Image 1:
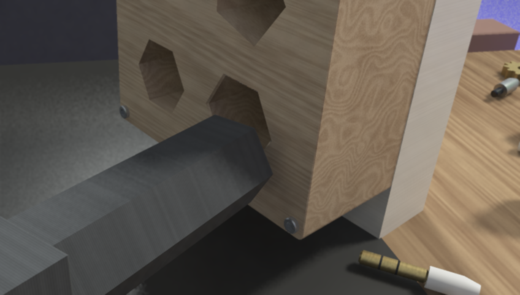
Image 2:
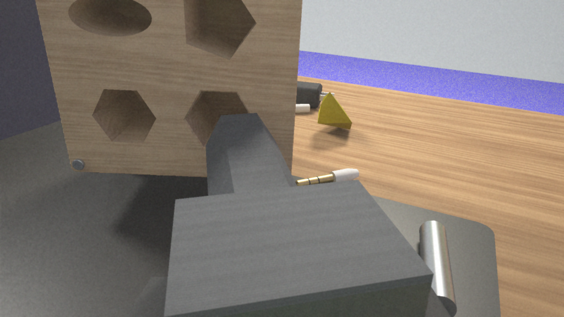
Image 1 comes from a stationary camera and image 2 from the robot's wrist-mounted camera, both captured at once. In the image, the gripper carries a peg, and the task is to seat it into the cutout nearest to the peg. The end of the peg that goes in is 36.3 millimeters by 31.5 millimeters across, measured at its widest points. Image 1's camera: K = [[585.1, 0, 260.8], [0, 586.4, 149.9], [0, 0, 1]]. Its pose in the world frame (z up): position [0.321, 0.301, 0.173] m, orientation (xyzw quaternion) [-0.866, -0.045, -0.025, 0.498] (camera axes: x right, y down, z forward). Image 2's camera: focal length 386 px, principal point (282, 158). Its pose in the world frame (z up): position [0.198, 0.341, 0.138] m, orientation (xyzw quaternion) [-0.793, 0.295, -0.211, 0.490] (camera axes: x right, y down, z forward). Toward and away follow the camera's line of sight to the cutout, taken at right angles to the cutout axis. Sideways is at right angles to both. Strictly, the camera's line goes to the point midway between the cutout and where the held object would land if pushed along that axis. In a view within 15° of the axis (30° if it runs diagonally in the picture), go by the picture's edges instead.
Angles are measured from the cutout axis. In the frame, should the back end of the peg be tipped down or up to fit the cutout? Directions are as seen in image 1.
up
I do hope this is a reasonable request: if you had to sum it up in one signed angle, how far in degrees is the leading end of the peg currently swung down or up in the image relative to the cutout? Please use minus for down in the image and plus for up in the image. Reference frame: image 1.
+6°
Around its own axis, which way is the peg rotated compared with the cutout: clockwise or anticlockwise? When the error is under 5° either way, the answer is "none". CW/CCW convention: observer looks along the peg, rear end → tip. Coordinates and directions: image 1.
none
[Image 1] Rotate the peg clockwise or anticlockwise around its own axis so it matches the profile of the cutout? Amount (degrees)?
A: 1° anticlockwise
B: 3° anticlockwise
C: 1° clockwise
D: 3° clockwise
D
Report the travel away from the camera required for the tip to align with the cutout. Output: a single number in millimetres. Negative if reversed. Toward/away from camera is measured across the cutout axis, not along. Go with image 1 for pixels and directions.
6.2
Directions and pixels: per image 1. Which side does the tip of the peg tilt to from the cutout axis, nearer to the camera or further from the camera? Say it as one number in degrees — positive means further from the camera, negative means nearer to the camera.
10
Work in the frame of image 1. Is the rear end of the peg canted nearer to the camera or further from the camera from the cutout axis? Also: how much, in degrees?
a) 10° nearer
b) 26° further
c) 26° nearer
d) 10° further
a
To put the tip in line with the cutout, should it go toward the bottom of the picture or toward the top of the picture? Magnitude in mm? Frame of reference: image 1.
13.1 mm up
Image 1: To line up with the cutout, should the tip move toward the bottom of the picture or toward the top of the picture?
Up
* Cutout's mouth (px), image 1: (237, 121)
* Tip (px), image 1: (233, 158)
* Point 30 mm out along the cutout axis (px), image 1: (176, 142)
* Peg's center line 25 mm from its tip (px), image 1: (190, 185)
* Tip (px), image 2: (240, 142)
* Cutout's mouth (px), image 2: (219, 121)
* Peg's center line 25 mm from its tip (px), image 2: (246, 162)
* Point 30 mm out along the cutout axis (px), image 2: (209, 143)
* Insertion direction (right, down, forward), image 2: [0.01, -0.43, 0.90]
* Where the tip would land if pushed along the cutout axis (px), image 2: (243, 133)
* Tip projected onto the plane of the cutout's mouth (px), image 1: (258, 148)
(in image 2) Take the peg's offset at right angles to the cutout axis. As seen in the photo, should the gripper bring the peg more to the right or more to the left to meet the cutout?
It should bring it more to the left.
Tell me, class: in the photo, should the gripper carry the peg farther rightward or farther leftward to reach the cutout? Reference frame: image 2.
It should carry it farther leftward.
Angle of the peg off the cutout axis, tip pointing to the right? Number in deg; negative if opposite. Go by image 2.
-11
